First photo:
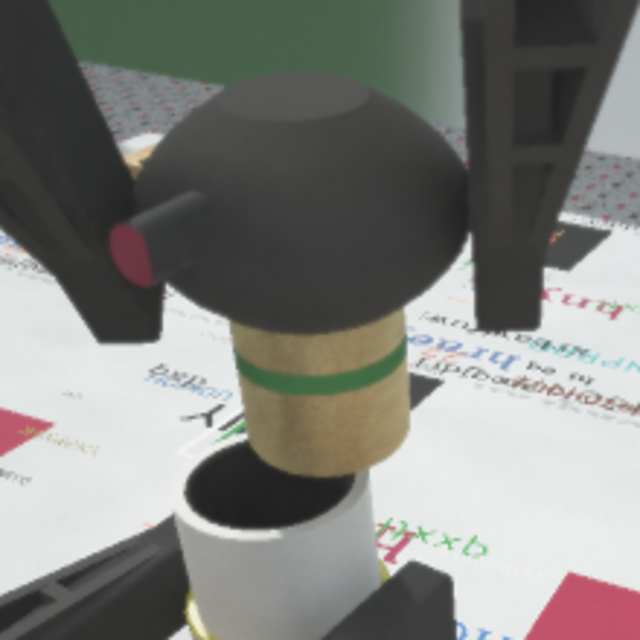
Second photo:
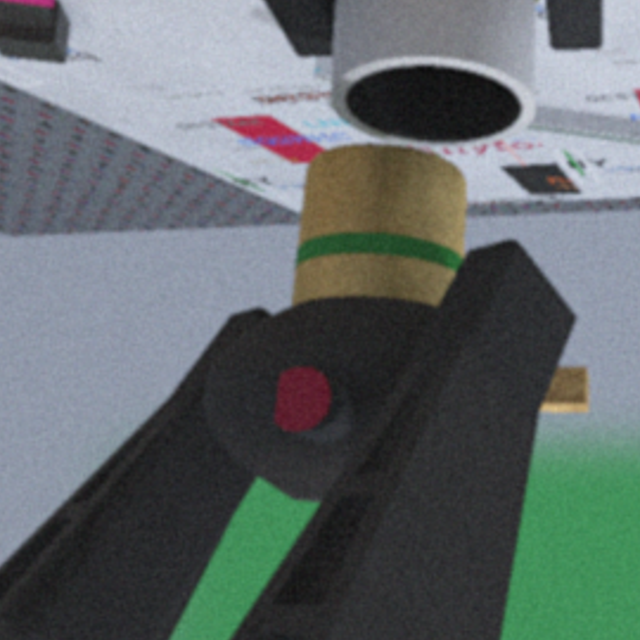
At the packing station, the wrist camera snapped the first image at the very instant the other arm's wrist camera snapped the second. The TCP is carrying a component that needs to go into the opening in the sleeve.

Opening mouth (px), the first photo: (270, 480)
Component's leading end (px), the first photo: (330, 431)
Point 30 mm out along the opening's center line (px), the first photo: (230, 243)
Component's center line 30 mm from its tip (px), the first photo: (303, 182)
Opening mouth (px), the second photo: (434, 107)
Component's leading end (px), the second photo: (388, 174)
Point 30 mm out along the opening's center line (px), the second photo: (427, 356)
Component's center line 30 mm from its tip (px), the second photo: (368, 421)
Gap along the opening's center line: 6.4 mm
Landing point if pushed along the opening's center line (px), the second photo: (390, 126)
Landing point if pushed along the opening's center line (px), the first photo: (335, 476)
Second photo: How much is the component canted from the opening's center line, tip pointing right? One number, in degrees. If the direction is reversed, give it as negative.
2
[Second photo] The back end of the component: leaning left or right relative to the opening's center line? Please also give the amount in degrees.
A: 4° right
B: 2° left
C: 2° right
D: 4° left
B
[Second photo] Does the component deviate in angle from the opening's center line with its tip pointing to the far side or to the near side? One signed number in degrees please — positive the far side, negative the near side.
0
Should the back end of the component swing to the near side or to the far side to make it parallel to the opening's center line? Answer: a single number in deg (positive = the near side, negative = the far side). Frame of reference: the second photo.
0
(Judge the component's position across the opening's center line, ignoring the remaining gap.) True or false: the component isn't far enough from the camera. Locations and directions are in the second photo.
False
